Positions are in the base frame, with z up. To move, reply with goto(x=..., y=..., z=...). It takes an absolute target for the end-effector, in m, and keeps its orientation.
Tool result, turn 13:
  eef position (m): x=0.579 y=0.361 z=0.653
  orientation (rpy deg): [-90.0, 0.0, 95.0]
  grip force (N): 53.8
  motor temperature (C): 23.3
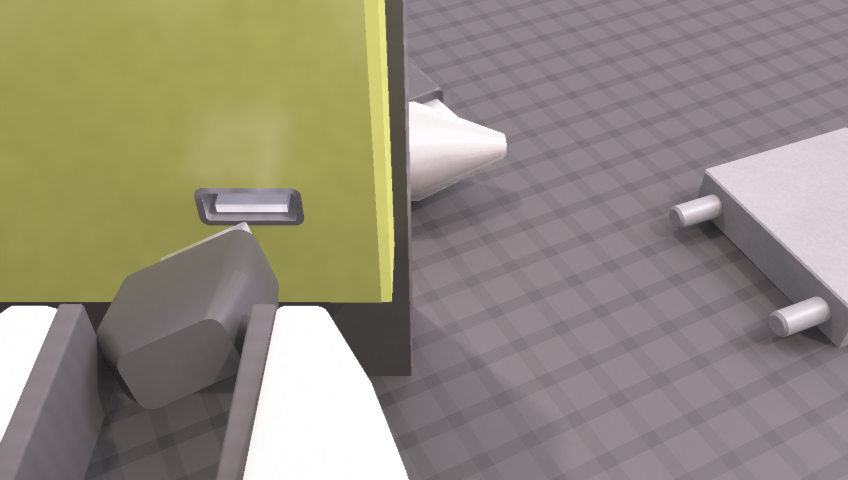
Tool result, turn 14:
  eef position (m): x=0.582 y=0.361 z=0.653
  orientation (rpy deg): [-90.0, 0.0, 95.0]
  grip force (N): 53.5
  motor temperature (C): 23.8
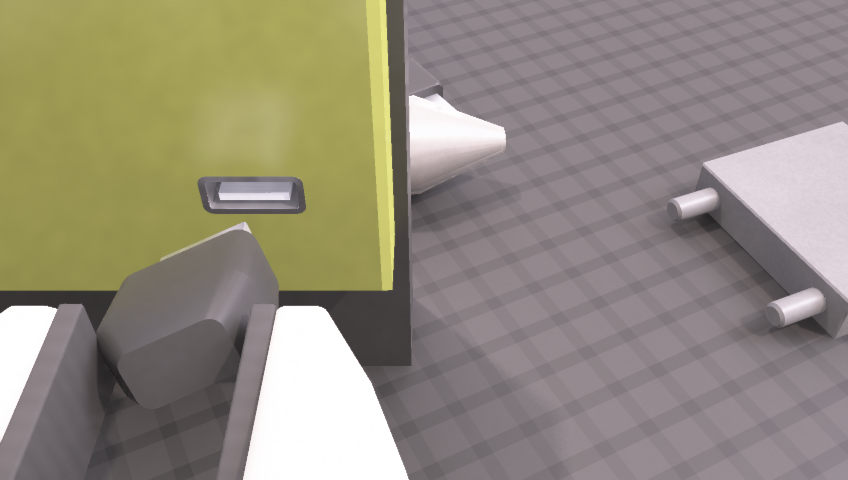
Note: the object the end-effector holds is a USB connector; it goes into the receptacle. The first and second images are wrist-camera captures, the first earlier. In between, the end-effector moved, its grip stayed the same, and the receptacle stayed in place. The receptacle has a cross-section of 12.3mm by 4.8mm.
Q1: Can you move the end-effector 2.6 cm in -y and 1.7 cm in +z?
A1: goto(x=0.582, y=0.335, z=0.670)
